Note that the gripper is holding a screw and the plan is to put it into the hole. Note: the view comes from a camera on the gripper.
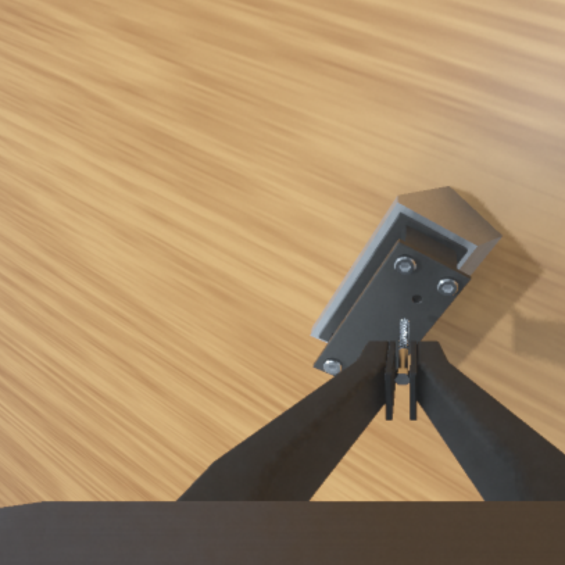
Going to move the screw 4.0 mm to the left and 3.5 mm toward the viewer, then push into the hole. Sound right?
No. That move goes the wrong way. Move the screw 4.0 mm to the right and 3.5 mm toward the viewer. Then slide it straight in.

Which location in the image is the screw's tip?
(404, 322)

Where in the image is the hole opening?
(417, 299)

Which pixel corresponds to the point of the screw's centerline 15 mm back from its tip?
(403, 353)

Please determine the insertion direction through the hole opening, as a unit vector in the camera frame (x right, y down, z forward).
[0.00, -0.64, 0.77]

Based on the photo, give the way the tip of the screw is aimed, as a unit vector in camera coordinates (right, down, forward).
[0.01, -0.64, 0.77]

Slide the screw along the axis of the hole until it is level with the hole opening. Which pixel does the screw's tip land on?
(404, 307)

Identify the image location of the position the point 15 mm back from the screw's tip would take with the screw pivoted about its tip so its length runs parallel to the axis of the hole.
(403, 353)
